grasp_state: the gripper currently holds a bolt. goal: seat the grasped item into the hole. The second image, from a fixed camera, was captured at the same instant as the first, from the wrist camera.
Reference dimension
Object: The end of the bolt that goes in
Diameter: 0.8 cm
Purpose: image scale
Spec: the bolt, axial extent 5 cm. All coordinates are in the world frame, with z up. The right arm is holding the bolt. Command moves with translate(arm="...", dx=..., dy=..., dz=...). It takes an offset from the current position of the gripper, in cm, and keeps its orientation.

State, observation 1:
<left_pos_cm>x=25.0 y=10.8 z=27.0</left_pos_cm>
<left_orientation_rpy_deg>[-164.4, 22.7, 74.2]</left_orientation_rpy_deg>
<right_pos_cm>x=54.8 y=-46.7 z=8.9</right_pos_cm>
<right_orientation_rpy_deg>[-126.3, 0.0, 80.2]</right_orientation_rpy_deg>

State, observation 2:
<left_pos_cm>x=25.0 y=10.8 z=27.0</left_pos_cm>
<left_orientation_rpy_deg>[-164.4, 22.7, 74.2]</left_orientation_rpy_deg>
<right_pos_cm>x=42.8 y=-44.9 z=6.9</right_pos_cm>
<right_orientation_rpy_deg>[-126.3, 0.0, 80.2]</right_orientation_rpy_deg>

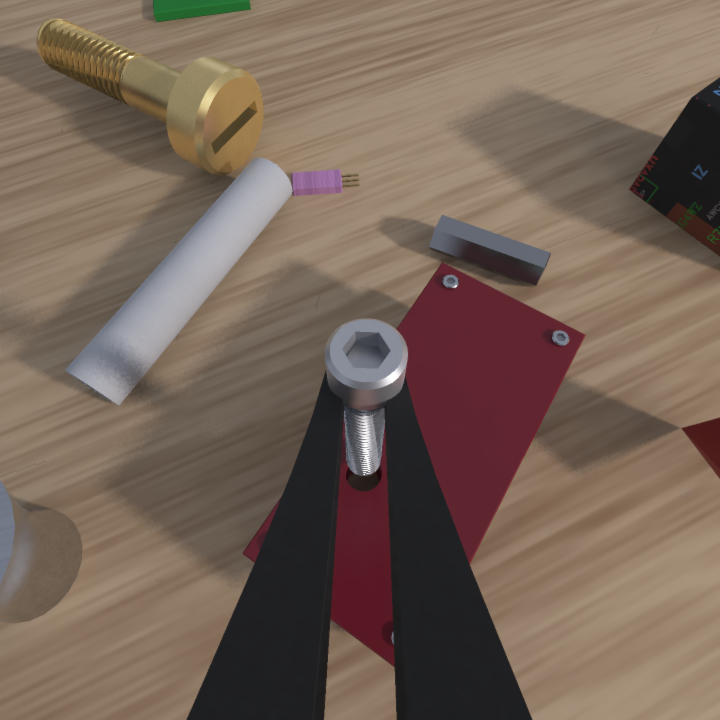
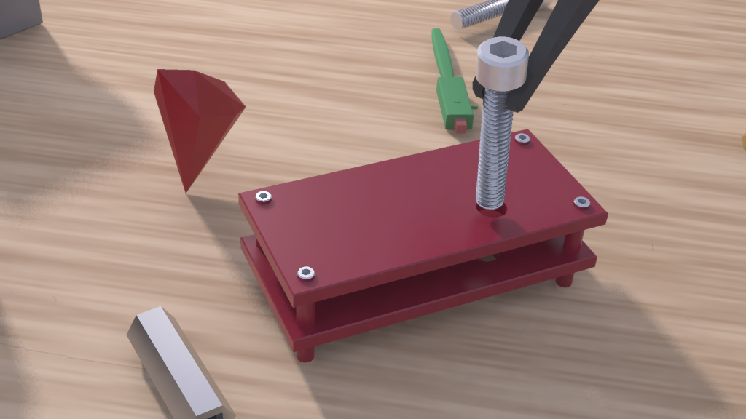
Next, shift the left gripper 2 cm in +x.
translate(arm="left", dx=2.0, dy=0.0, dz=0.0)
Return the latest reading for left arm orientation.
[-164.4, 22.7, 74.2]
